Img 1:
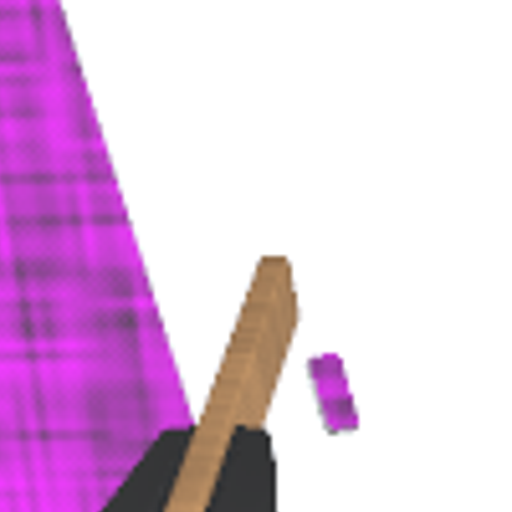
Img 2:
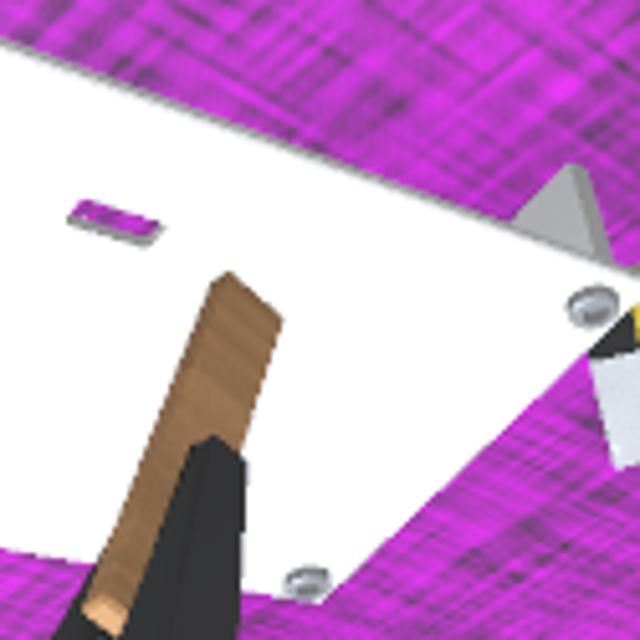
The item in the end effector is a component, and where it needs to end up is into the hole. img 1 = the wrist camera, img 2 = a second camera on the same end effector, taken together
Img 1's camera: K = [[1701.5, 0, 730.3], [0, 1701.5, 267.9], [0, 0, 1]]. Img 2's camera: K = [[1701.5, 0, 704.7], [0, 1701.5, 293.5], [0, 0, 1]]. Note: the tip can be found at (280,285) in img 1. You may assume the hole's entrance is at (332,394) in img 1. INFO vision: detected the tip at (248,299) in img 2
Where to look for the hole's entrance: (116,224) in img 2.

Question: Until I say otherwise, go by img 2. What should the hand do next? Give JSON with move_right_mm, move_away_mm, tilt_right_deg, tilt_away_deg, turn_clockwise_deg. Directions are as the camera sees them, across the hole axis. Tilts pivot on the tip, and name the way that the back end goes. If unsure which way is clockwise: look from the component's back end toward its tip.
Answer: {"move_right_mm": -12.1, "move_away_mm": -7.3, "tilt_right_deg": 16, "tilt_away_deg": 13, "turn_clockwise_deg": -13}
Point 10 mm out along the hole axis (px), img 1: (306,427)
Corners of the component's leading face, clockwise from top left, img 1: (264,257), (286,257), (296,312), (275,312)
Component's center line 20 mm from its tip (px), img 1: (235,413)
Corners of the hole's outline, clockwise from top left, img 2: (81,197), (169,224), (148,250), (61,223)
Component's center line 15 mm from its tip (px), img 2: (214,393)
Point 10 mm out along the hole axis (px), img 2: (120,300)
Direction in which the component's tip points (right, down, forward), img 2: [0.00, -0.60, 0.80]
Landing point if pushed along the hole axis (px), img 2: (243,262)
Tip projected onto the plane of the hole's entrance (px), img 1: (295,271)
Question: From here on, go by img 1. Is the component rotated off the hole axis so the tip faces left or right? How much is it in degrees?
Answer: 2.4° left
